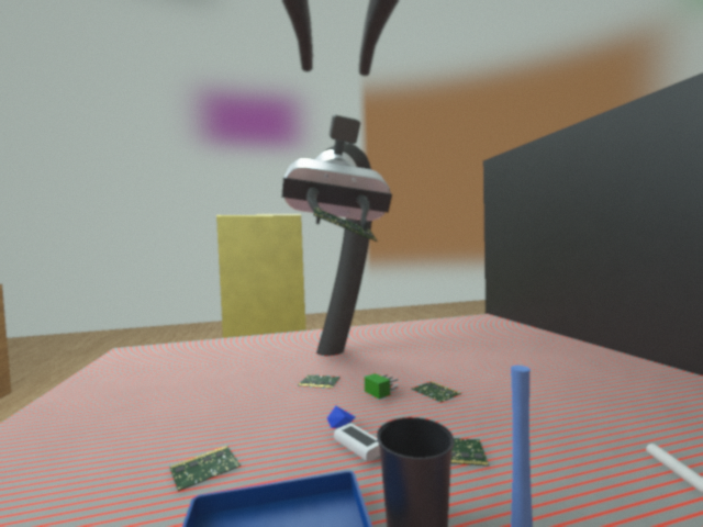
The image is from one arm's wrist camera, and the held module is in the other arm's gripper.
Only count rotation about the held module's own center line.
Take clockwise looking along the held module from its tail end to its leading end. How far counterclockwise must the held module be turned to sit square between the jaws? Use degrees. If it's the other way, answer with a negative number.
-15
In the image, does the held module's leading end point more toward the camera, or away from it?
Toward
